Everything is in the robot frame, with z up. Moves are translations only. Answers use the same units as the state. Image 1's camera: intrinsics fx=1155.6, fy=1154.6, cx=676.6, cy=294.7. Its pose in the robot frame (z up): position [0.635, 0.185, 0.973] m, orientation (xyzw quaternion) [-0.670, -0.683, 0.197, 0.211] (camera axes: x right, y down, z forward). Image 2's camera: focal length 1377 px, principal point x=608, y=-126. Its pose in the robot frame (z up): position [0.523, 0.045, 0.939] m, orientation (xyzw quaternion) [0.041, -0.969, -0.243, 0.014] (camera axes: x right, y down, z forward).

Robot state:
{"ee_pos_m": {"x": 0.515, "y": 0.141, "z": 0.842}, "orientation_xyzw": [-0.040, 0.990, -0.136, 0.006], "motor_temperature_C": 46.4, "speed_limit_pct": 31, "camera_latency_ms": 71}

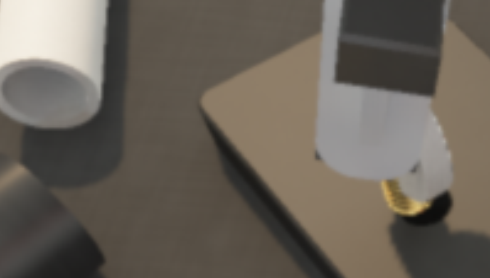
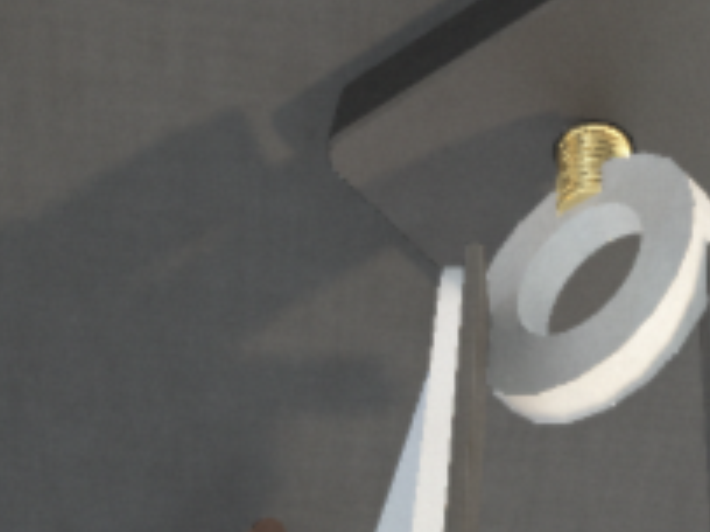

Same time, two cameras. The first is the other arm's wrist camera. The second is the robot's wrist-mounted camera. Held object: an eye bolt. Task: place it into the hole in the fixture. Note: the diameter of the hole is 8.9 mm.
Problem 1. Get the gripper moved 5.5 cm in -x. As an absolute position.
{"x": 0.460, "y": 0.141, "z": 0.842}
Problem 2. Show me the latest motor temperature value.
46.4 C
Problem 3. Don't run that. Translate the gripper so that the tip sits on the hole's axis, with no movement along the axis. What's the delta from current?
{"x": 0.000, "y": 0.002, "z": 0.000}
